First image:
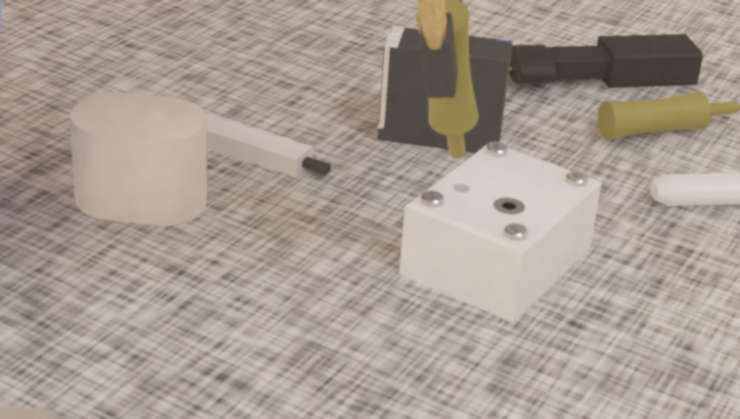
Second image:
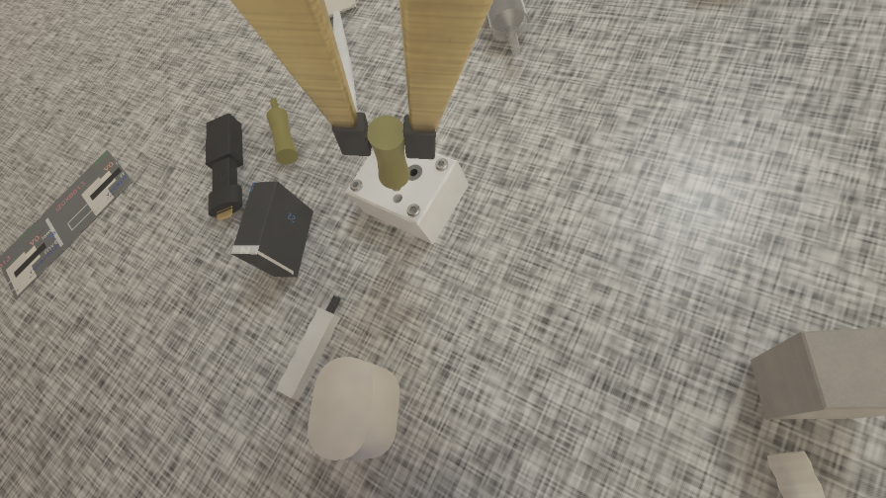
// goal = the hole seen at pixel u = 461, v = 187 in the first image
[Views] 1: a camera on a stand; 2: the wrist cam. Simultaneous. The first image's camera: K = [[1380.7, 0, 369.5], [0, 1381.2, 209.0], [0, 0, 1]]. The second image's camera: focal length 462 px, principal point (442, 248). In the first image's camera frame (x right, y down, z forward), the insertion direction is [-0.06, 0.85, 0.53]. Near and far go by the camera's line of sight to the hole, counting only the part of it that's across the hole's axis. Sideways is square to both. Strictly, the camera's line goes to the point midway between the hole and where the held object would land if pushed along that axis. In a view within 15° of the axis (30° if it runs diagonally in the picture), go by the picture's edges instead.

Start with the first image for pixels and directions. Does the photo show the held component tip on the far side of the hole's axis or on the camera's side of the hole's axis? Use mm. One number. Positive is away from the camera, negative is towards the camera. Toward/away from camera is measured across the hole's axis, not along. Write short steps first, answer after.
The first image: tip at (457, 153), hole at (461, 187)
The second image: tip at (396, 186), hole at (397, 198)
Let g be the gap along the axis, d the offset away from the first image's camera, and s the offset to the right in the first image
s ≈ -2.3 mm
In the first image it looks 9.5 mm out along the axis: 0.86 g + 0.51 d = 9.5
In the second image it looks 2.9 mm across the axis (right is positive): -0.78 d + 0.63 s = 2.9
Solving: g = 14.4 mm, d = -5.6 mm
=> -5.6

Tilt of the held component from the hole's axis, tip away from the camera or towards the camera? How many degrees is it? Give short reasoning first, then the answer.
If it were straight, the held component would be seen about 61° from end-on
It's seen about 42° from end-on
Its tail end leans 61 - 42 = 19° towards the camera, so its tip points away from the camera
=> Away, 19°

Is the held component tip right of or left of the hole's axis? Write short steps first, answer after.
Tip at (457, 153), hole at (461, 187)
Gap along the axis ≈ 14.3 mm
Pushed straight in, it lands at (452, 196)
Its miss has a component of 8.2 px left
Scale that way ≈ 3.51 px/mm
Offset = 8.2 / 3.51 = 2.3 mm
=> Left
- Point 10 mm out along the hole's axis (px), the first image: (465, 157)
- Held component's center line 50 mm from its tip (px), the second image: (386, 134)
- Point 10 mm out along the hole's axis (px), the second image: (389, 188)
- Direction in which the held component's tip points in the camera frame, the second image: [-0.03, 0.24, 0.97]
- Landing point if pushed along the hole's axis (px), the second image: (407, 201)

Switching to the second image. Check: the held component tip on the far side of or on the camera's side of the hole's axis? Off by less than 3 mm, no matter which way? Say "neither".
Camera's side

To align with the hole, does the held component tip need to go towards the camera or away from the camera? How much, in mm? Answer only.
Away, 5.3 mm
